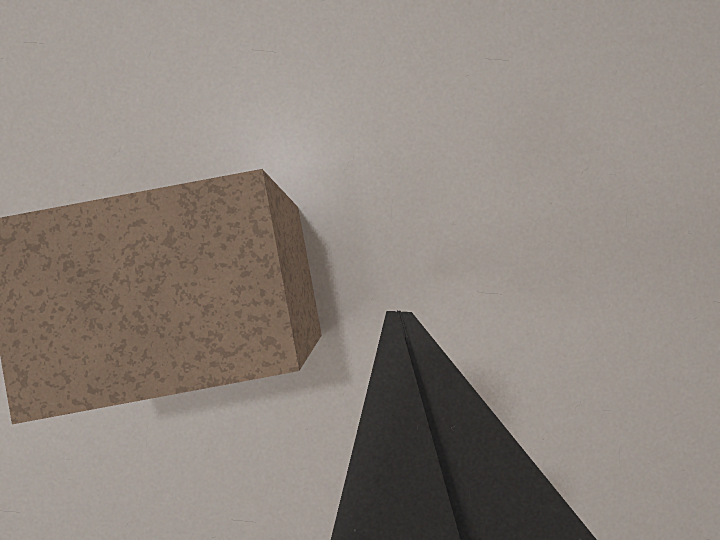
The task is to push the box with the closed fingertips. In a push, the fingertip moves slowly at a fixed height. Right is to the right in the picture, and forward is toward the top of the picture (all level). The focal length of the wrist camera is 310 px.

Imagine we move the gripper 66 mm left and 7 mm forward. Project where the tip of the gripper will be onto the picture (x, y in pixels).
(252, 305)

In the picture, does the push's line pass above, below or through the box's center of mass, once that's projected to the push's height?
Through it

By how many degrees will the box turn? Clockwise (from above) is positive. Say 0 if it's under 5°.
0
